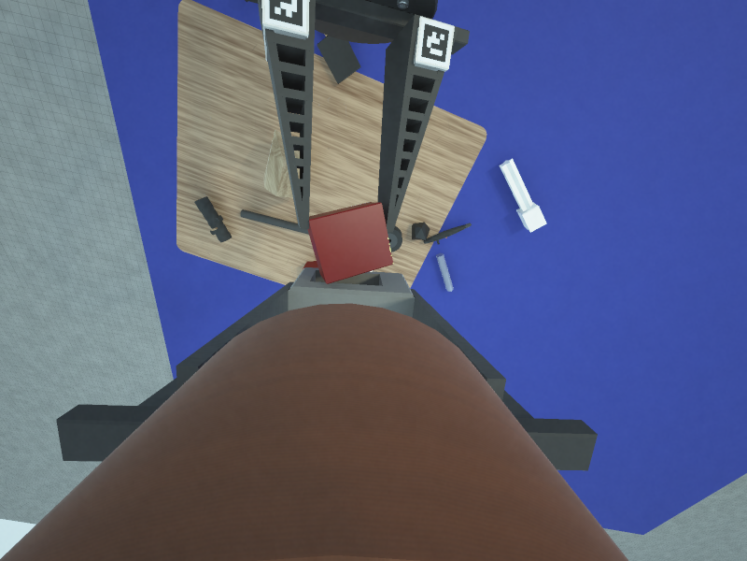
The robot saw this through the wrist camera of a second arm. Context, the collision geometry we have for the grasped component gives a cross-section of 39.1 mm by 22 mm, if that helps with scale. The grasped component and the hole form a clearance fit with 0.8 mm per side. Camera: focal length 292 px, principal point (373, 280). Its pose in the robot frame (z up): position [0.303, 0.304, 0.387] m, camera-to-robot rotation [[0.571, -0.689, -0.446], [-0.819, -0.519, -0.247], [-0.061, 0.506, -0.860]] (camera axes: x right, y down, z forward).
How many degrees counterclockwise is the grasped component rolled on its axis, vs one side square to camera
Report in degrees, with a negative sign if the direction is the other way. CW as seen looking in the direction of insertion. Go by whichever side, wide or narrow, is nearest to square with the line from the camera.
12

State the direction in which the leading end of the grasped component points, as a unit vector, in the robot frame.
[-0.66, -0.73, 0.18]

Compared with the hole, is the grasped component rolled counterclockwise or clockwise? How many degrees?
16° counterclockwise

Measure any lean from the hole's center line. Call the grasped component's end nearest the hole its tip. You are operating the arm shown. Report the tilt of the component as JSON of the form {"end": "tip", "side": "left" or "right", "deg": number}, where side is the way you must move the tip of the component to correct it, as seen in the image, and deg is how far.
{"end": "tip", "side": "left", "deg": 16}

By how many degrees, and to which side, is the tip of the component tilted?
16° to the right

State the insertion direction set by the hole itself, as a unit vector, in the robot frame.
[-0.83, -0.50, 0.23]

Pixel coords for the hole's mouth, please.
(347, 277)

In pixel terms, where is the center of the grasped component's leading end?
(355, 270)

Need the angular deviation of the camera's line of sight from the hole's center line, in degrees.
73

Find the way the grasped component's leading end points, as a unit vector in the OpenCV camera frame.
[0.20, 0.92, 0.32]

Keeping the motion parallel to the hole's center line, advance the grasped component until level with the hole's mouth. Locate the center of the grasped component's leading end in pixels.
(355, 279)
